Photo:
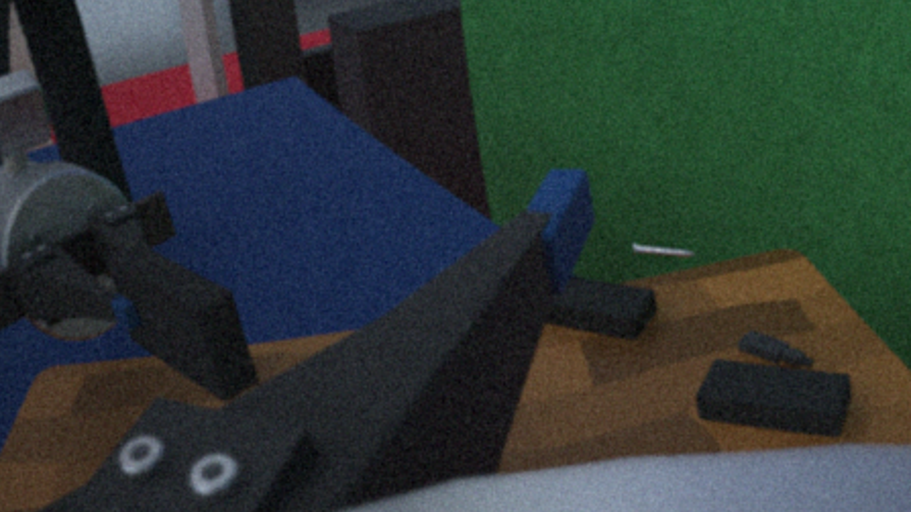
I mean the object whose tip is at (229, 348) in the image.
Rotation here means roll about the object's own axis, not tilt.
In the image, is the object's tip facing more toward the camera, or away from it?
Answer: Toward
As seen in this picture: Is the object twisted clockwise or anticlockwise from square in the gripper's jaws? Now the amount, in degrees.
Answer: Clockwise, 4°
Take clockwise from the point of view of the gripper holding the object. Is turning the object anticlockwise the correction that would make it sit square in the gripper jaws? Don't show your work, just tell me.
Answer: No
